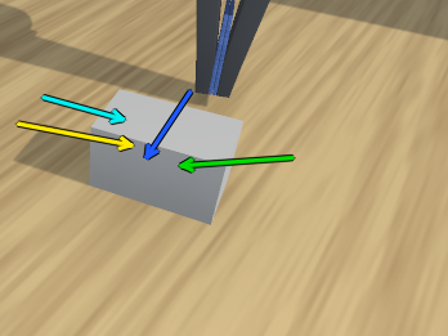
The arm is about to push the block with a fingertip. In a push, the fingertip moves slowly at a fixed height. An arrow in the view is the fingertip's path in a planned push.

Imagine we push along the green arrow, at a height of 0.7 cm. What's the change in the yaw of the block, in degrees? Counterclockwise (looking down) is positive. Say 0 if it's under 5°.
0
